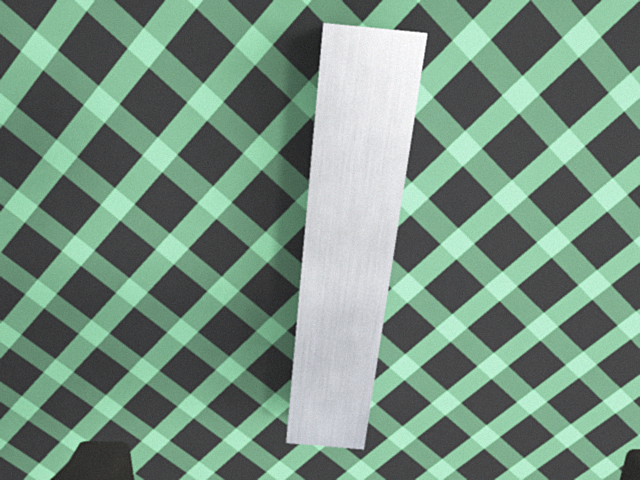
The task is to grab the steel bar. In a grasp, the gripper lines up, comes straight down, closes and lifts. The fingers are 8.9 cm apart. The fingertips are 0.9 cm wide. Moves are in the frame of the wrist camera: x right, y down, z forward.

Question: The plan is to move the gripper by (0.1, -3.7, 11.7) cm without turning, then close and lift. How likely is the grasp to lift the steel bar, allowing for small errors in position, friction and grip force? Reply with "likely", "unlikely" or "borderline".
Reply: borderline

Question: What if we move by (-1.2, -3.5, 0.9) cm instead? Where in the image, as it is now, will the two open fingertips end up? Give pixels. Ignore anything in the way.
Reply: (90, 272) and (536, 278)

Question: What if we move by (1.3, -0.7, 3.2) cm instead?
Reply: (234, 383) and (601, 388)

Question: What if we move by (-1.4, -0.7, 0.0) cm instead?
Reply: (58, 430) and (543, 437)
